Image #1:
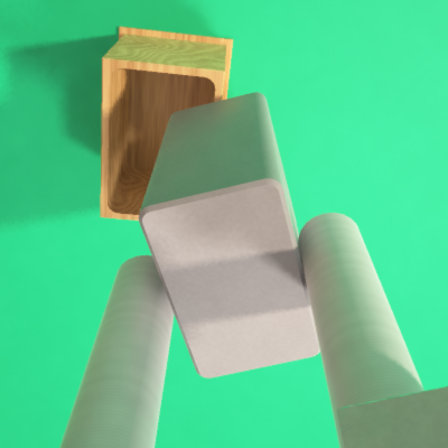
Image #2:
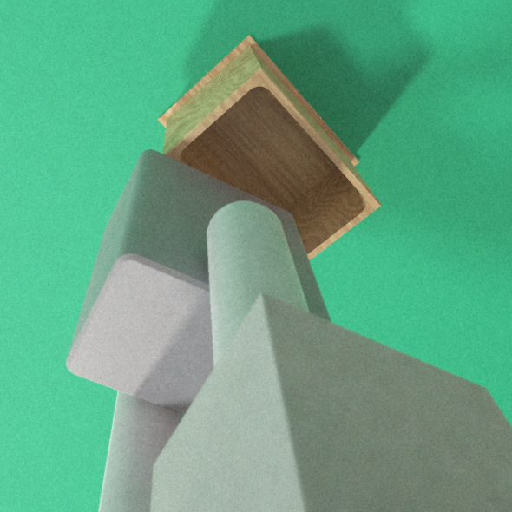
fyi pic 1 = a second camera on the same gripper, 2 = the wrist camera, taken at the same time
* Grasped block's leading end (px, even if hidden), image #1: [234, 170]
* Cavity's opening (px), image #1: [159, 148]
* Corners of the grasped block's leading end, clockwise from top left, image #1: [170, 114], [261, 92], [293, 221], [211, 239]
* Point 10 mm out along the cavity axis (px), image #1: [154, 162]
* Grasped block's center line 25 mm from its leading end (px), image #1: [235, 211]
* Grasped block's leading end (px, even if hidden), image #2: [199, 224]
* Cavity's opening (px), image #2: [274, 181]
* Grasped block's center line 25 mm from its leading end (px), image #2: [200, 270]
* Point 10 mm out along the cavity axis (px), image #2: [279, 196]
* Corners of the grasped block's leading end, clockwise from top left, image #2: [146, 148], [292, 216], [246, 291], [106, 232]
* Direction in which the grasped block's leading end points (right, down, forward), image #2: [-0.03, -0.40, 0.92]
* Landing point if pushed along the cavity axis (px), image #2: [199, 224]
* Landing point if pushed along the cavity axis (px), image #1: [234, 170]

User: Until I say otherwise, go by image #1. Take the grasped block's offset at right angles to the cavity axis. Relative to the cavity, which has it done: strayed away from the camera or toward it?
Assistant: away

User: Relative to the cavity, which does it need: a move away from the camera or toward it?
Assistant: toward

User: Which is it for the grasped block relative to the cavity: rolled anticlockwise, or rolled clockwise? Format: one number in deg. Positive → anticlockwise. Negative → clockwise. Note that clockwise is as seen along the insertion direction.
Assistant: 21

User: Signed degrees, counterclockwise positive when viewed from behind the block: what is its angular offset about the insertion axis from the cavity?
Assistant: +21

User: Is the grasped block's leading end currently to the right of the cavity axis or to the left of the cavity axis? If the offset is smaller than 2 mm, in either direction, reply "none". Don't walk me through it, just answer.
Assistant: Right

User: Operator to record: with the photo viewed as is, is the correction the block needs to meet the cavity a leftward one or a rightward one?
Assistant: Leftward

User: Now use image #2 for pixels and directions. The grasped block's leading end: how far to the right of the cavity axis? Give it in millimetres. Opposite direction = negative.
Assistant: -22

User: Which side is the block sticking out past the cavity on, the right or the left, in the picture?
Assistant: left
